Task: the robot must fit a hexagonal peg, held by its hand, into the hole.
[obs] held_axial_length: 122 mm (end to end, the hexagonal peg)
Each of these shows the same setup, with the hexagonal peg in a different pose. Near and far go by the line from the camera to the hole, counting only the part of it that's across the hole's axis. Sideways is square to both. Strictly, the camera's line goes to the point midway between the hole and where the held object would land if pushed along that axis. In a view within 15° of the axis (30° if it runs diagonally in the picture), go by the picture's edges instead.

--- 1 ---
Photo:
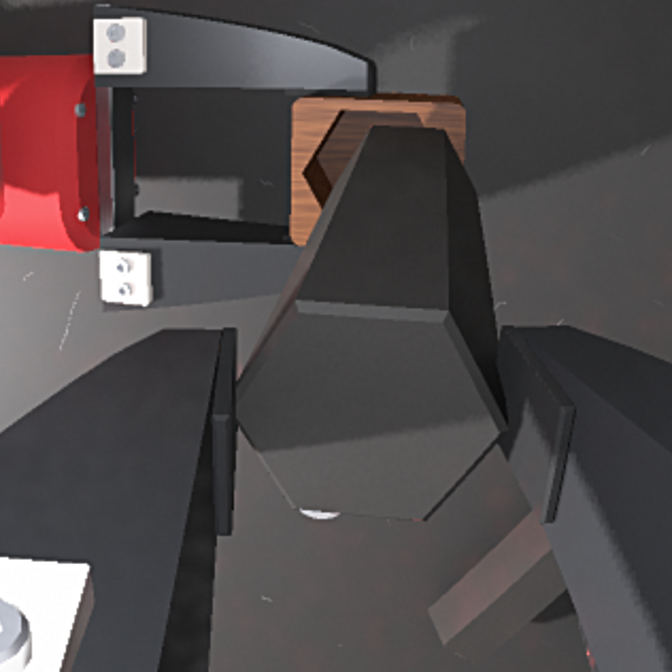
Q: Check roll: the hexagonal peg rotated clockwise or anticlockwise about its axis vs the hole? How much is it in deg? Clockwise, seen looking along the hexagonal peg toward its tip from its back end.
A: 0.0°
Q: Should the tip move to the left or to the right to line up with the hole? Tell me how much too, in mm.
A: 9.0 mm left
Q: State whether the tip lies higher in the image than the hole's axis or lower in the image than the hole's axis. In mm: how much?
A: 0.5 mm lower
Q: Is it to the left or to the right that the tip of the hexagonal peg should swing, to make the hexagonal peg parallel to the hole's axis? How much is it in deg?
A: 0.1° left
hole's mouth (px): [376, 176]
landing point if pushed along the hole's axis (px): [407, 179]
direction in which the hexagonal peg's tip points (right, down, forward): [0.22, -0.30, 0.93]

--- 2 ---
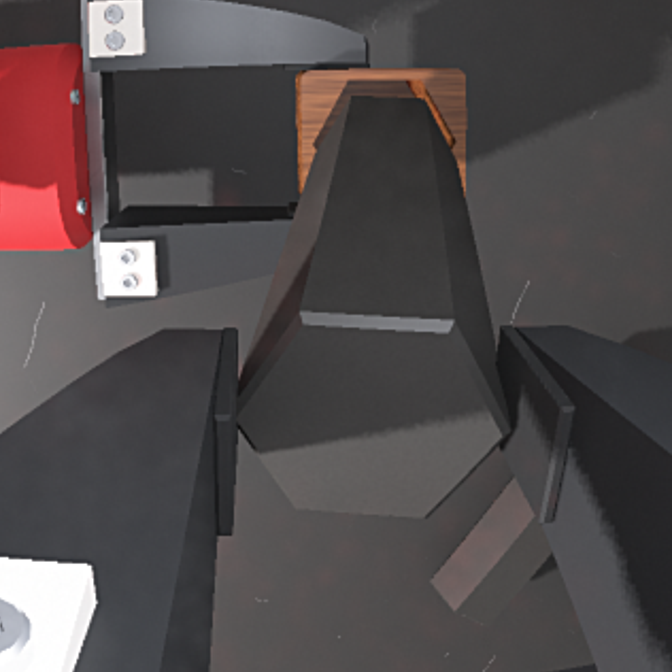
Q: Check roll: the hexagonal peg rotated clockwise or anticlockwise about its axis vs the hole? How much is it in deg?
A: 2.0° clockwise
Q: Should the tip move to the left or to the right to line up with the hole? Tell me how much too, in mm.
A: 3.3 mm right
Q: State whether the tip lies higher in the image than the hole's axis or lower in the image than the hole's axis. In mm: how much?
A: 1.5 mm lower
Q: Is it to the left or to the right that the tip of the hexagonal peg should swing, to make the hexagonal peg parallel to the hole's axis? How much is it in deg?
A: 9.3° left
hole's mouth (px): [385, 142]
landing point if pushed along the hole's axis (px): [374, 147]
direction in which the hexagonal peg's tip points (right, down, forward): [0.16, -0.38, 0.91]

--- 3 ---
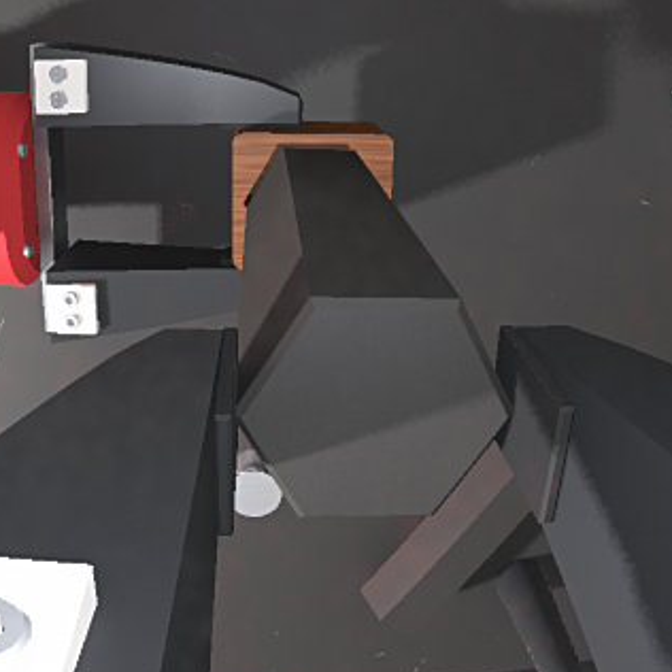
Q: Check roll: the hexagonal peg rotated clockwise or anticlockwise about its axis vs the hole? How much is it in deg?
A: 1.0° clockwise
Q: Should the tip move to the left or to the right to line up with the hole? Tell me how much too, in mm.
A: 0.7 mm right
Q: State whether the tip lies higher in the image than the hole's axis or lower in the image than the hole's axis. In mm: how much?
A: 5.2 mm higher
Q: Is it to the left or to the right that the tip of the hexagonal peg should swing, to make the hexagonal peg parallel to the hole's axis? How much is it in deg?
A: 0.0°
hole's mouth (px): [312, 203]
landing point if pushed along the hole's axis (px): [310, 187]
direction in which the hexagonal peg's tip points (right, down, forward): [0.00, -0.25, 0.97]

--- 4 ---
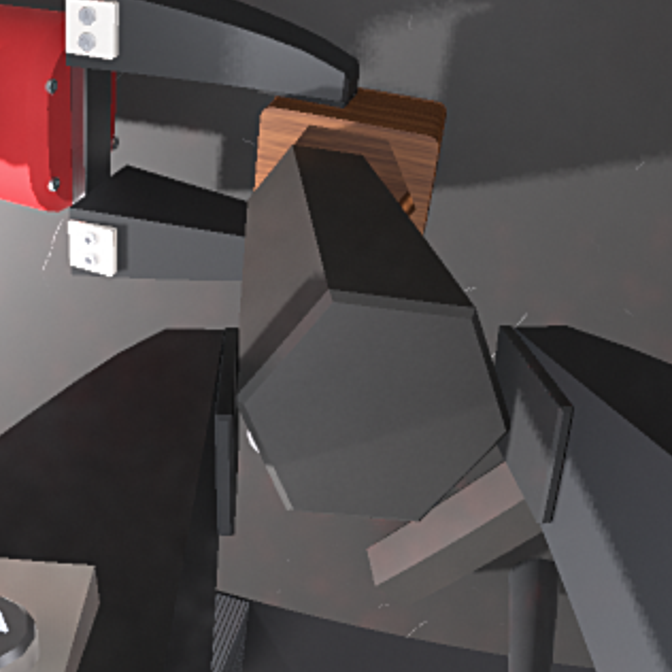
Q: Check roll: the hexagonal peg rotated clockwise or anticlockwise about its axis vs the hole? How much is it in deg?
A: 1.8° clockwise
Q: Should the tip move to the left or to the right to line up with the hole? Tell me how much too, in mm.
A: 3.8 mm right
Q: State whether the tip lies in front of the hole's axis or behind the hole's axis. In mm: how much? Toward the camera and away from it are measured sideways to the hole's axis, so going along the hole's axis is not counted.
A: 4.2 mm behind
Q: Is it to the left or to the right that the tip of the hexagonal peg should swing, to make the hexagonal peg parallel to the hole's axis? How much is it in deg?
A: 10.2° right
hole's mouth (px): [340, 194]
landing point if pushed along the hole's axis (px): [322, 199]
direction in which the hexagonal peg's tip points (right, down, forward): [0.00, -0.25, 0.97]

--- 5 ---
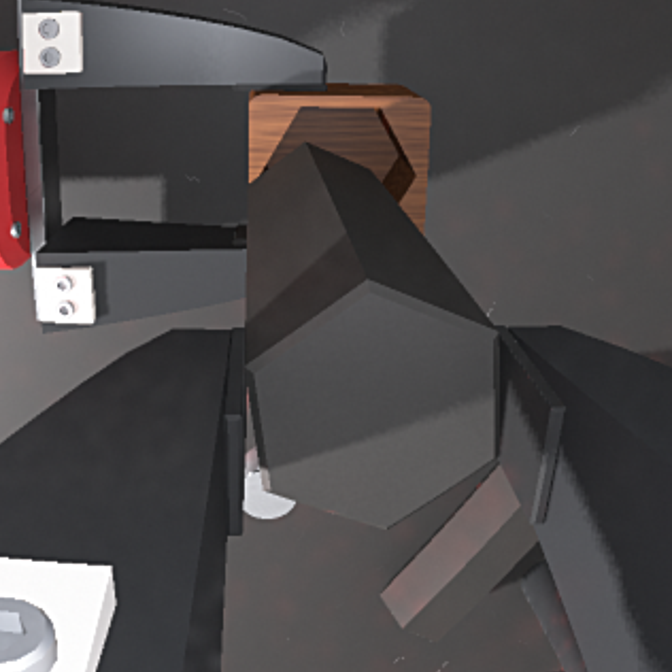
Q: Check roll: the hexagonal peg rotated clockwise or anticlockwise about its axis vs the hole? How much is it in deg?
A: 22.5° clockwise
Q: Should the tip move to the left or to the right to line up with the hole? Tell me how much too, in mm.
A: 7.2 mm right
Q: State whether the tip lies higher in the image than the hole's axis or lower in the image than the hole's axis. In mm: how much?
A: 9.8 mm lower
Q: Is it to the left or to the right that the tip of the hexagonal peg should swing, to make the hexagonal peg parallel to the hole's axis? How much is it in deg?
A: 0.6° right
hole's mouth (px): [339, 175]
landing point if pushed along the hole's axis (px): [312, 208]
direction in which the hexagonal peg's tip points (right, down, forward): [-0.01, -0.24, 0.97]

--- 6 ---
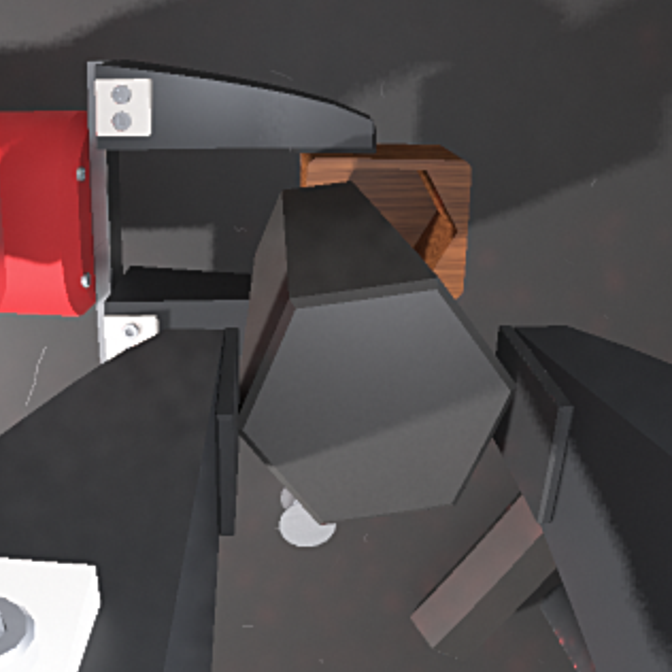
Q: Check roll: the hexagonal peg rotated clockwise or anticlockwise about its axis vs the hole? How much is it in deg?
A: 8.2° anticlockwise
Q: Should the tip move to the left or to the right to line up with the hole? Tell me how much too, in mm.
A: 18.8 mm right
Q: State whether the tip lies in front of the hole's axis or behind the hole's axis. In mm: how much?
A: 9.5 mm in front
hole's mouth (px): [388, 231]
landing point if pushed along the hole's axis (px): [319, 229]
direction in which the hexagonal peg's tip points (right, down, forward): [0.02, -0.16, 0.99]

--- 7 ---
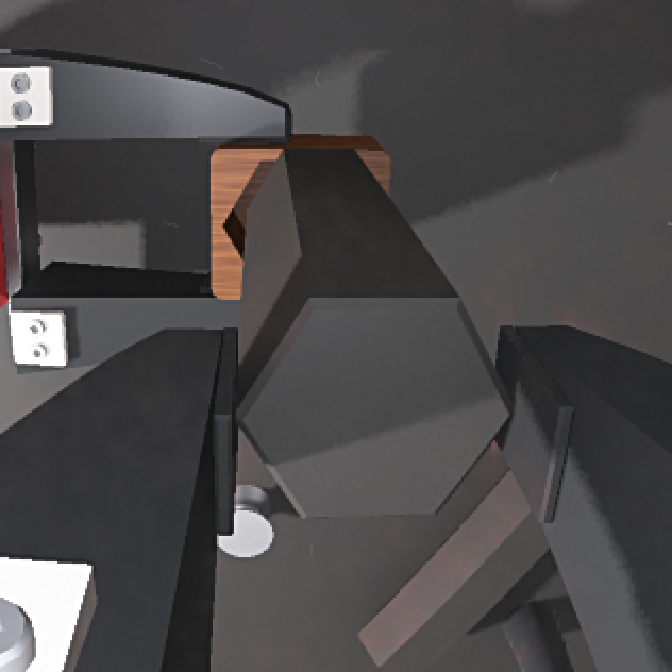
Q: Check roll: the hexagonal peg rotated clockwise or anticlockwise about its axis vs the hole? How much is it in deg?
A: 0.0°
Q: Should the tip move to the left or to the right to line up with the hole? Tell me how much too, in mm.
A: 4.9 mm left
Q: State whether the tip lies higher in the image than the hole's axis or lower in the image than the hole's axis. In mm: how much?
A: 6.0 mm higher
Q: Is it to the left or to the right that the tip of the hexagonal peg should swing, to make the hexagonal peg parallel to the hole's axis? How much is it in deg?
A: 1.8° right
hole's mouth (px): [299, 226]
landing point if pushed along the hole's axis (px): [317, 206]
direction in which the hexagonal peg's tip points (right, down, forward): [0.00, -0.25, 0.97]

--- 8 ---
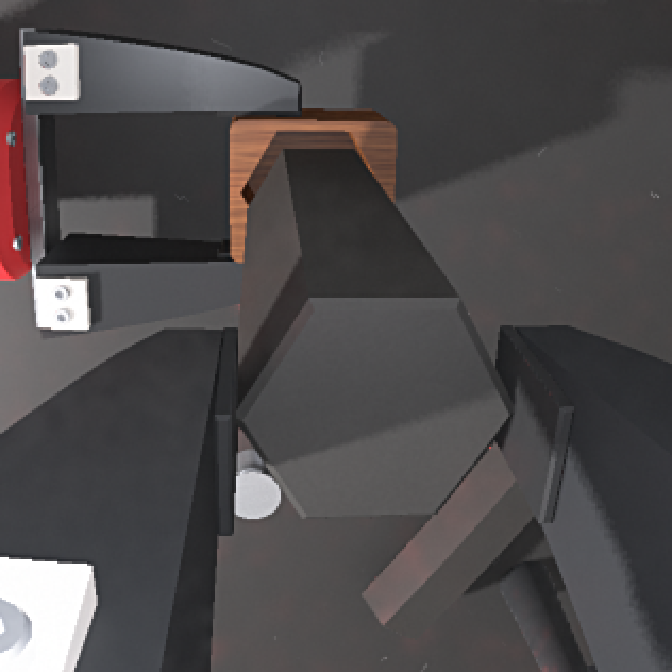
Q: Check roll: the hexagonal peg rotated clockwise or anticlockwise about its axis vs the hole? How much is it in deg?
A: 0.0°
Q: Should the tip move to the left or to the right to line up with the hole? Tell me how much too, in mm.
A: 0.0 mm
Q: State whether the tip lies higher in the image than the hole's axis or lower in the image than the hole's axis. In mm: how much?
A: 0.0 mm
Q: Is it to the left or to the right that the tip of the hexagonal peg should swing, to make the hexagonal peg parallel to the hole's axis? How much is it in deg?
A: 0.0°
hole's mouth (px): [312, 193]
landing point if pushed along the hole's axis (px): [312, 193]
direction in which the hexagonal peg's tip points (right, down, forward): [0.00, -0.25, 0.97]
